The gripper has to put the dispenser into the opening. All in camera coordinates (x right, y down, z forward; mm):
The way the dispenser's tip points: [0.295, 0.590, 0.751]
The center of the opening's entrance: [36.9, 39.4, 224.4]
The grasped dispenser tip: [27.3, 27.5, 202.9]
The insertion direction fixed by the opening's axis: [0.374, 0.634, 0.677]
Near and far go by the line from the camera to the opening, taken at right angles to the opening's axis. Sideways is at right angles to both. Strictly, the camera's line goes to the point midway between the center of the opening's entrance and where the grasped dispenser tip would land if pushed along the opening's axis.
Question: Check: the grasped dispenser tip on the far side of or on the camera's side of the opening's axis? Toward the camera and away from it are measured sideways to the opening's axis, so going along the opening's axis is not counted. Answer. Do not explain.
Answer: Camera's side
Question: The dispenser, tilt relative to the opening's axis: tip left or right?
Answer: Left
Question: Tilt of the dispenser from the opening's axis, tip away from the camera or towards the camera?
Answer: Away
